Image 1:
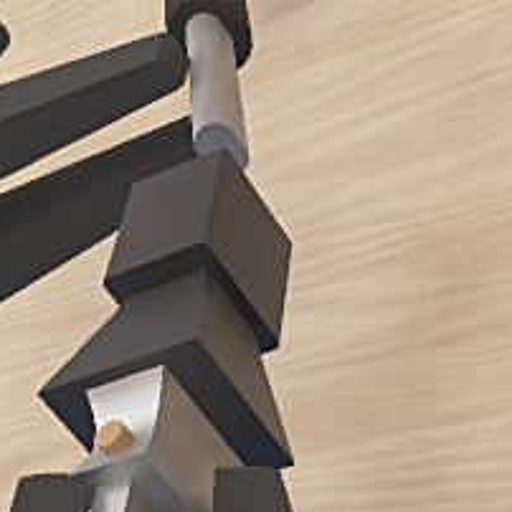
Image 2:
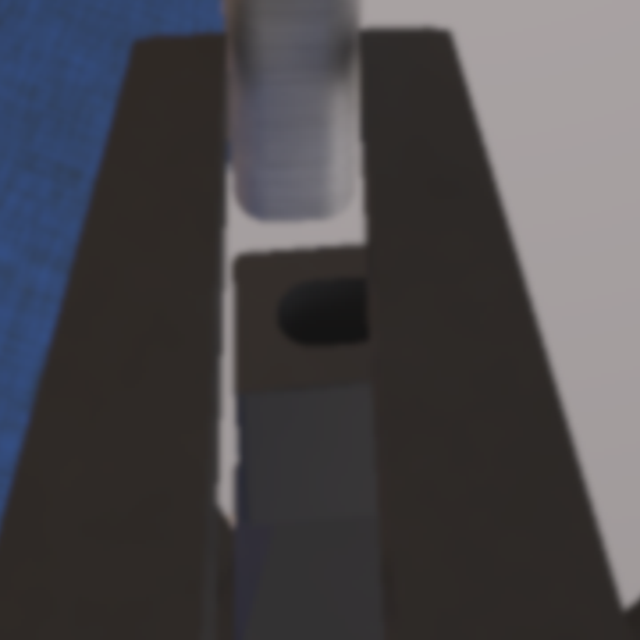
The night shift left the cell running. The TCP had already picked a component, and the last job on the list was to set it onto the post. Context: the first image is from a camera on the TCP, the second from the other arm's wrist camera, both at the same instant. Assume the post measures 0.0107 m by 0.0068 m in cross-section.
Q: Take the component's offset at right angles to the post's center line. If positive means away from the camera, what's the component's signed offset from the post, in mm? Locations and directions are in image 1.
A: -3.1 mm
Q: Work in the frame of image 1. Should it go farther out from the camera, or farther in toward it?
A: Farther out from the camera, 3.1 mm.
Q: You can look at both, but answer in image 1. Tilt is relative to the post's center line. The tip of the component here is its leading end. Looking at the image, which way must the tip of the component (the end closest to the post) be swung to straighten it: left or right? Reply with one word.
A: left
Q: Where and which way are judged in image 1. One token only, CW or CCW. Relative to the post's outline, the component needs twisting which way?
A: CCW
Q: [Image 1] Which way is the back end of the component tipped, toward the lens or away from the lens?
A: Away from the lens
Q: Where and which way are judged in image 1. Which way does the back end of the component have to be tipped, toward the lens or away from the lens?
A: Toward the lens
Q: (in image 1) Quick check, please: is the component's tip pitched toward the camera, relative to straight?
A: Yes
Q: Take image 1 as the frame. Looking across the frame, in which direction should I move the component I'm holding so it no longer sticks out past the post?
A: To the right.
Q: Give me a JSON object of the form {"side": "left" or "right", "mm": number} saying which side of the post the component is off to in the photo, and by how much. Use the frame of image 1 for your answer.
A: {"side": "left", "mm": 2.1}
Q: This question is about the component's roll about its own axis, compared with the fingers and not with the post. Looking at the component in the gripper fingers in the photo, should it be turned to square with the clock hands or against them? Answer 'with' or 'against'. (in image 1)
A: with
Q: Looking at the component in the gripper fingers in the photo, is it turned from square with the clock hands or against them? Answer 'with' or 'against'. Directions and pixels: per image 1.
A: against
